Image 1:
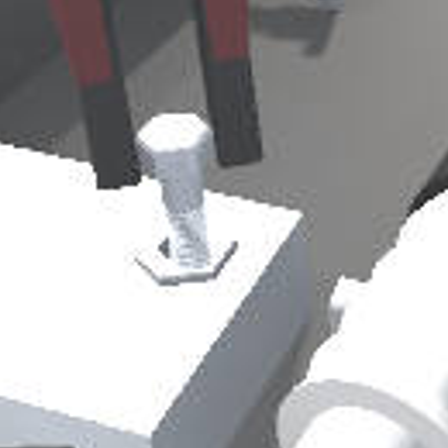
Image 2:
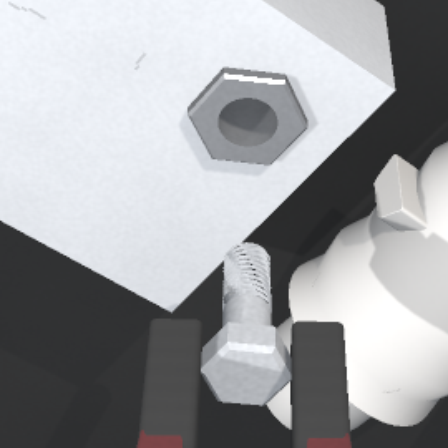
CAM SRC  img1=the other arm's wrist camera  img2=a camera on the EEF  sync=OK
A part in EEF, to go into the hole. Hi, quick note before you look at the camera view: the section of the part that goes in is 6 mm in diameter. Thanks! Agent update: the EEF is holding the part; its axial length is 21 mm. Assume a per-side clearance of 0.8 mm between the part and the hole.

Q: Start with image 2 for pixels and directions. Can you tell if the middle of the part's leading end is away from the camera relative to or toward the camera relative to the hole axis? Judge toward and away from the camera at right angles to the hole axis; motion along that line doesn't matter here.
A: away

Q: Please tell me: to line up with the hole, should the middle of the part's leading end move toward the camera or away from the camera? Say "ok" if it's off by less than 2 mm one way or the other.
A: toward

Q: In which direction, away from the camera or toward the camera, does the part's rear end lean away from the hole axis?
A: toward

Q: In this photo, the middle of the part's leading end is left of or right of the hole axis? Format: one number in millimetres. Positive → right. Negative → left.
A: +0.3

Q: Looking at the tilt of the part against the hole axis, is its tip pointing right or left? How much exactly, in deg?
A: 0 degrees
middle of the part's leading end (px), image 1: (193, 258)
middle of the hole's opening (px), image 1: (184, 245)
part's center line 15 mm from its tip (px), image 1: (179, 171)
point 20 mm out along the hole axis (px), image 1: (166, 138)
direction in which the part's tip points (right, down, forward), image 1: [0.03, 0.79, 0.61]
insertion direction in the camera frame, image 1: [0.03, 0.76, 0.65]
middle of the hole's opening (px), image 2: (247, 122)
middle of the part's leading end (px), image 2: (247, 259)
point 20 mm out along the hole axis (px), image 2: (245, 225)
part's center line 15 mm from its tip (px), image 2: (246, 339)
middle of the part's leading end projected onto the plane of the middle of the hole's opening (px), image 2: (248, 211)
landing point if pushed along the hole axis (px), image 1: (202, 309)
